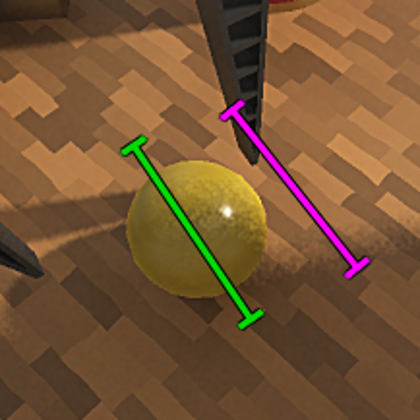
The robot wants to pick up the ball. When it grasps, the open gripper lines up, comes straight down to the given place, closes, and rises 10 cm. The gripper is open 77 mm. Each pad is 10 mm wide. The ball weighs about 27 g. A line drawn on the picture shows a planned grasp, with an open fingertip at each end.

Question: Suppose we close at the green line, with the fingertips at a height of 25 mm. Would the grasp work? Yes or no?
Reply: Yes
